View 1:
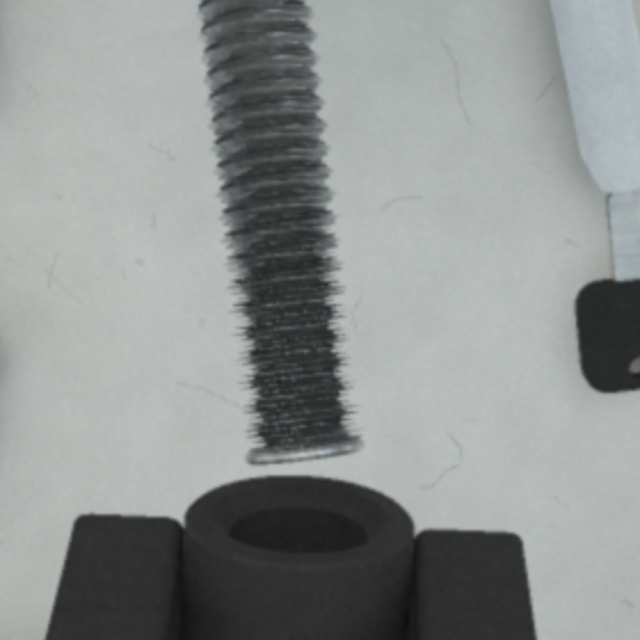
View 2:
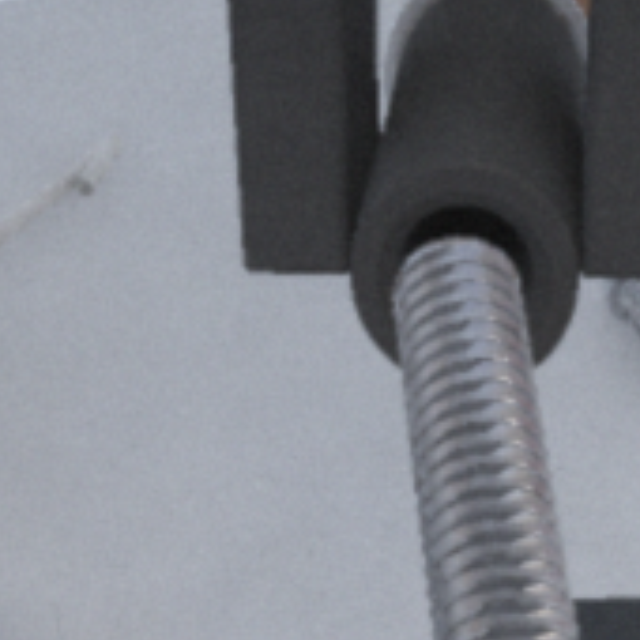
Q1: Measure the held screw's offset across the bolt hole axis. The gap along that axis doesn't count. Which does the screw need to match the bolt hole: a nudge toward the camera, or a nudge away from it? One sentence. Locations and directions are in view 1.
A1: It needs a nudge away from the camera.
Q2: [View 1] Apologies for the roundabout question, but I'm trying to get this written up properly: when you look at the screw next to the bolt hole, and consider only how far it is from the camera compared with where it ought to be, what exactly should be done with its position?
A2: Move it farther from the camera
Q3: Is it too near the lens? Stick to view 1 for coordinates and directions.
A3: Yes
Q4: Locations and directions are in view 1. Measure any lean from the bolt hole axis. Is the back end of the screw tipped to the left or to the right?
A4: left
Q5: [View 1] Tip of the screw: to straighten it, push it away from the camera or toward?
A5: Away
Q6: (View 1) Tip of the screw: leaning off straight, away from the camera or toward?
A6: Toward
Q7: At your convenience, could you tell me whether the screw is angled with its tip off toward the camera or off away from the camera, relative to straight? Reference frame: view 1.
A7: Toward
